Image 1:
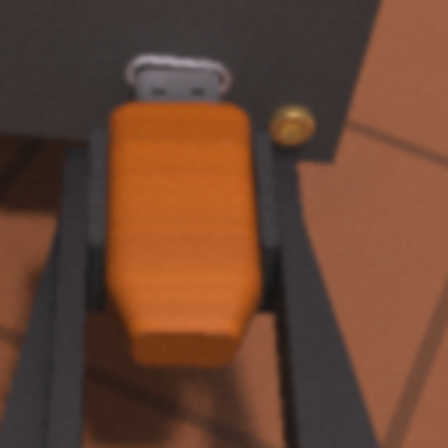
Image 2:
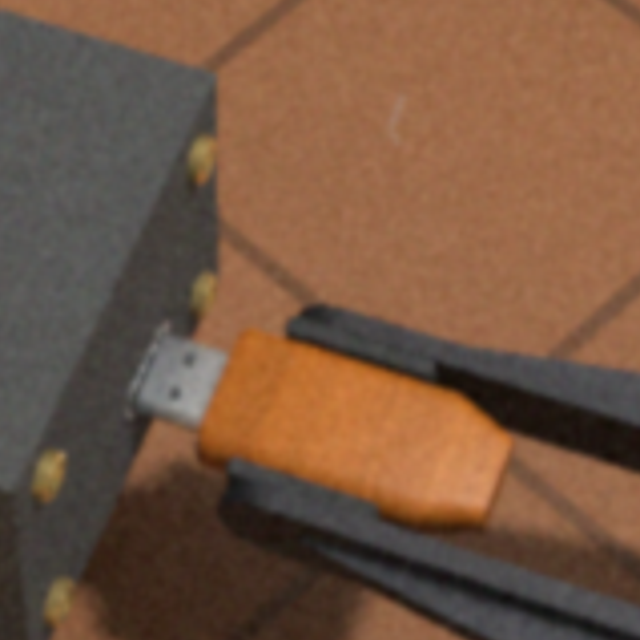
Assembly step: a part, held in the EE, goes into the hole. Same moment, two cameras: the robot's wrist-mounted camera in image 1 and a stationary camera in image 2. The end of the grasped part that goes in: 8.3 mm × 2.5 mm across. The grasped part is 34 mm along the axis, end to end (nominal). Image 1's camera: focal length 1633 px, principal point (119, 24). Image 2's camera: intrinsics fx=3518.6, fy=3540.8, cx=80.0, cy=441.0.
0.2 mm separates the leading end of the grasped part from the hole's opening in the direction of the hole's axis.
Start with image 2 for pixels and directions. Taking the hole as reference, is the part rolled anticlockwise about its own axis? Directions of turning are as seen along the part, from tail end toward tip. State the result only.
yes
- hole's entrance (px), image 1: (178, 77)
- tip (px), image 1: (177, 78)
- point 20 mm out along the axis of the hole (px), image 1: (182, 226)
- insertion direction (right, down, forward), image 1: [0.01, -0.64, 0.77]
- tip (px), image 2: (149, 372)
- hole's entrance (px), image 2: (148, 370)
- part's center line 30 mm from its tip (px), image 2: (459, 473)
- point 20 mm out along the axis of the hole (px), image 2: (353, 437)
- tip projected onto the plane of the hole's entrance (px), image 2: (147, 371)
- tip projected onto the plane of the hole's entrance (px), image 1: (177, 77)
